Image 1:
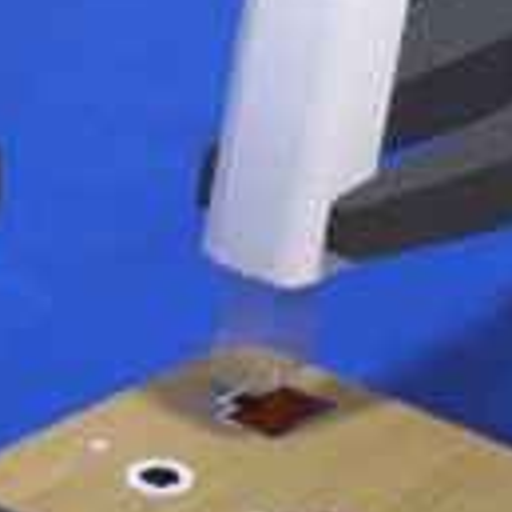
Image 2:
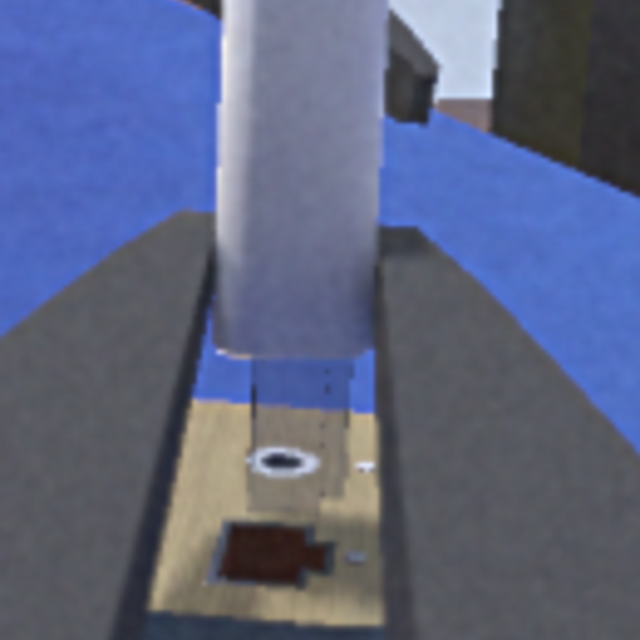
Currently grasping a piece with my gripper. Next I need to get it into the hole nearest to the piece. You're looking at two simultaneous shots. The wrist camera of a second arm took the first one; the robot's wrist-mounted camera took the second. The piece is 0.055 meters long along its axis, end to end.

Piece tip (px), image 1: (261, 372)
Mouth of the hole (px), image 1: (278, 410)
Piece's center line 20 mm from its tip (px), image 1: (289, 214)
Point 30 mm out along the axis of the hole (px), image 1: (316, 173)
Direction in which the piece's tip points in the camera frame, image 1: [-0.20, 0.95, 0.22]
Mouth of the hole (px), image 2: (262, 553)
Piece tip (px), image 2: (285, 488)
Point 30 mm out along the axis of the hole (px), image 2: (283, 237)
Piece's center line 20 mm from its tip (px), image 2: (294, 280)
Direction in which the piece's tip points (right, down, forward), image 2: [-0.05, 0.99, 0.14]
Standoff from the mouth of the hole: 5.3 mm
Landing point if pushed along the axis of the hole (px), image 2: (281, 542)
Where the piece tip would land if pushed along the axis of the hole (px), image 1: (254, 413)

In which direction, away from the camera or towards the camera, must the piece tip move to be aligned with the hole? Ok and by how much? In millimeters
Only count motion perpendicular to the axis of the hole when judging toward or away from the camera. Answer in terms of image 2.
2.6 mm towards

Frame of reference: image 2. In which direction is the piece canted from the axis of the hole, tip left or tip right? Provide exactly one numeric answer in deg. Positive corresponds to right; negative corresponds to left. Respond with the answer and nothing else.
1

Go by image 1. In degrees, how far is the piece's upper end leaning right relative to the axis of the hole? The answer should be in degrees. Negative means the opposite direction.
1
